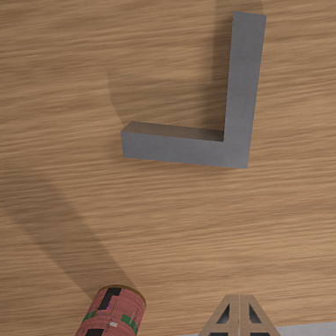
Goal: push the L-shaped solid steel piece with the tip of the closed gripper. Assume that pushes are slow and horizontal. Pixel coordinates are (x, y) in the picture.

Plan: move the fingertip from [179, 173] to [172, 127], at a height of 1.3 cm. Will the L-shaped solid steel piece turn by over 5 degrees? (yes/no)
yes
